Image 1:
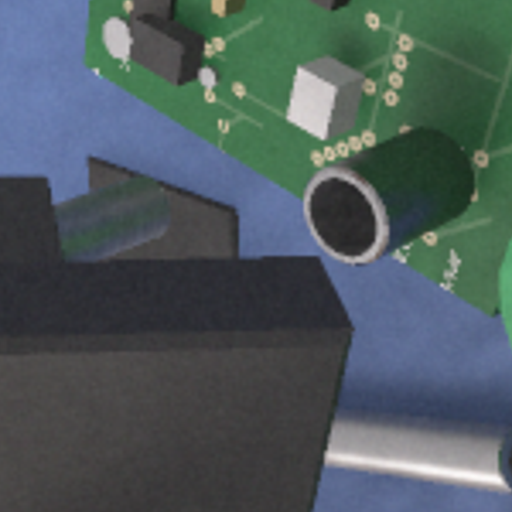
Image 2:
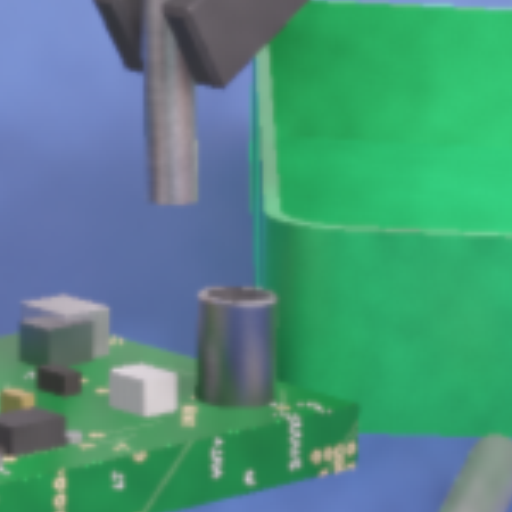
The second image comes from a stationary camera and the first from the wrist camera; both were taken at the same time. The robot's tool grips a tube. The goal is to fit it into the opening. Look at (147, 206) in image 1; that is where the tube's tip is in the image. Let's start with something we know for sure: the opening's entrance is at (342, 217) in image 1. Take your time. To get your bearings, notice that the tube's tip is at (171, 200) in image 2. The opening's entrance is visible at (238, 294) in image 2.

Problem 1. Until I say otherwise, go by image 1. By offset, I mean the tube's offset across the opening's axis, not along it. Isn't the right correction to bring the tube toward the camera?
Yes
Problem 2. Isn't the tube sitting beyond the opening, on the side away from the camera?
Yes
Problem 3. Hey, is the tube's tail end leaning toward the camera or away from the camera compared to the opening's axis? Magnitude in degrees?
toward, 3.3°
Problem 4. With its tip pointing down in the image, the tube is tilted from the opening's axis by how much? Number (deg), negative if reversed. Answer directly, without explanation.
2.3
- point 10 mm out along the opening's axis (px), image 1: (284, 245)
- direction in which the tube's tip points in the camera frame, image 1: [0.80, -0.26, 0.54]
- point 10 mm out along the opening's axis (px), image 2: (239, 231)
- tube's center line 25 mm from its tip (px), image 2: (168, 33)
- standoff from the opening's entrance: 17 mm
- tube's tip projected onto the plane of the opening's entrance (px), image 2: (169, 309)
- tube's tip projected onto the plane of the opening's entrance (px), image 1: (244, 164)
